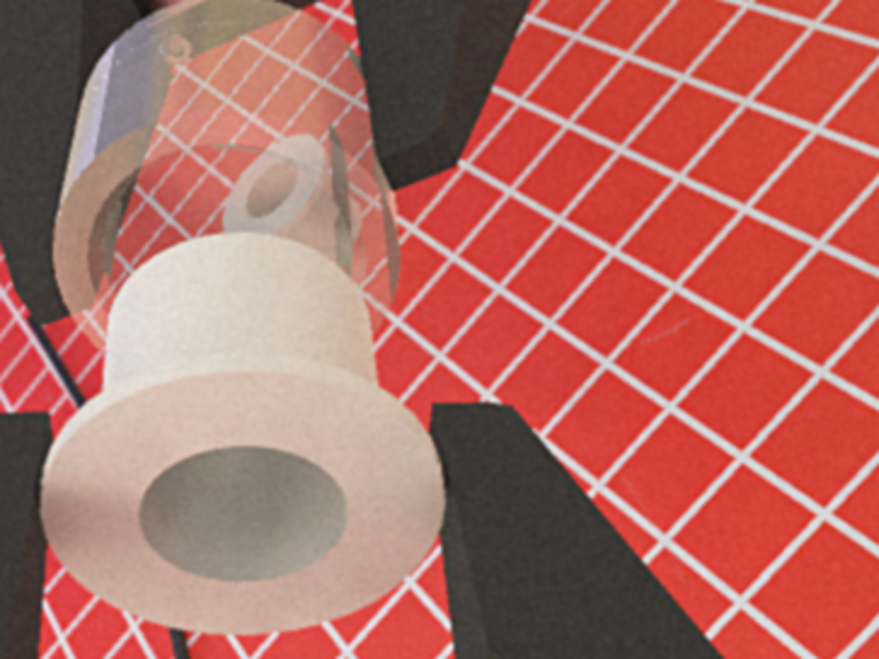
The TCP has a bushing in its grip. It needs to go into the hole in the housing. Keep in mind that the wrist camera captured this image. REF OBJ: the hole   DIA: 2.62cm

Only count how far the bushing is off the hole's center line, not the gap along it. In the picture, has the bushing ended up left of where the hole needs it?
No

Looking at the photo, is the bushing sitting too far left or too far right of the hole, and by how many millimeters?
Too far right, 1.5 mm

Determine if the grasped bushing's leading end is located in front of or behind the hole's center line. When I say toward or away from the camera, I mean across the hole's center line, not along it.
in front

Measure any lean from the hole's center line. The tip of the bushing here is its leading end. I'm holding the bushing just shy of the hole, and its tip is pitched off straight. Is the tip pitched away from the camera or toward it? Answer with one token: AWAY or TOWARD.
TOWARD

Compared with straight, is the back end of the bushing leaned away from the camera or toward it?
Away from the camera

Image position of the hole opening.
x=227, y=267

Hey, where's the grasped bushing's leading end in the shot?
x=239, y=339

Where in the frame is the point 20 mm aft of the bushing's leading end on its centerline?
x=243, y=496

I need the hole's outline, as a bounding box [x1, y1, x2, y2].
[102, 156, 352, 364]

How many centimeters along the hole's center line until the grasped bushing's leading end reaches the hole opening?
1.38 cm

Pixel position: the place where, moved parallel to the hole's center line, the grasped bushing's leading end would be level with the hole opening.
x=242, y=254

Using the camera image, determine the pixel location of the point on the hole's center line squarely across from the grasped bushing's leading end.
x=222, y=352
